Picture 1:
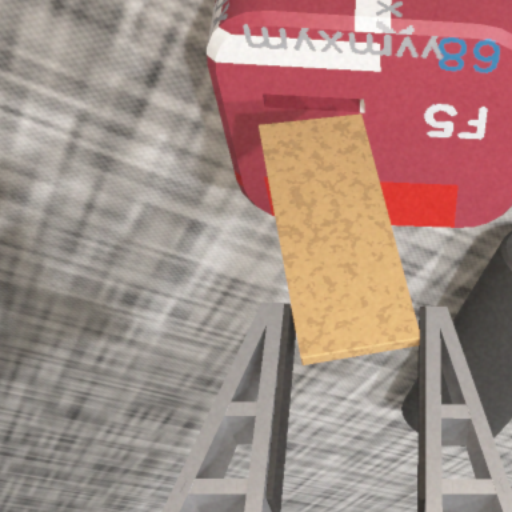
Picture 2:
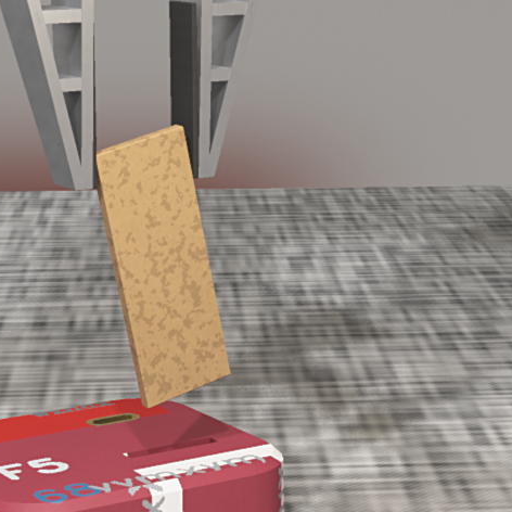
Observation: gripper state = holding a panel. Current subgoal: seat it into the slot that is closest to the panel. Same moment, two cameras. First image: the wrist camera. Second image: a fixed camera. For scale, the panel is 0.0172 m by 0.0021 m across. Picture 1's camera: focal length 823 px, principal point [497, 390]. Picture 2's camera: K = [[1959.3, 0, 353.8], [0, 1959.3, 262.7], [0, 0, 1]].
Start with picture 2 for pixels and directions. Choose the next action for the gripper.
Tilt the panel's back end 10° right and 8° farther from the camera, pivoting on its tip. Move the panel 2.9 mm left and 6.9 mm farther from the camera. Then push it straight in.
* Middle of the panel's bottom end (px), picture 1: [311, 123]
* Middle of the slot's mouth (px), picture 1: [314, 103]
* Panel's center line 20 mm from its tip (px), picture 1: [330, 211]
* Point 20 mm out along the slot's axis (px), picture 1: [307, 186]
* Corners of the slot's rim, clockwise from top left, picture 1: [262, 93], [364, 99], [364, 112], [264, 107]
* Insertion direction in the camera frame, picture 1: [-0.04, -0.89, 0.46]
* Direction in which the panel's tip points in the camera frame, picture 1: [-0.26, -0.85, 0.46]
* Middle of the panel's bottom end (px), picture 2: [187, 390]
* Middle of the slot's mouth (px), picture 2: [171, 447]
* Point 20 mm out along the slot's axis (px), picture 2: [169, 340]
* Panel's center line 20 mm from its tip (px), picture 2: [166, 286]
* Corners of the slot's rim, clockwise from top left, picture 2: [122, 453], [209, 437], [218, 441], [131, 458]
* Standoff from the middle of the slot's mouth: 12.6 mm
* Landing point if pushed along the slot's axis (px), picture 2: [187, 458]
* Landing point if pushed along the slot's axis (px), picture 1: [315, 71]
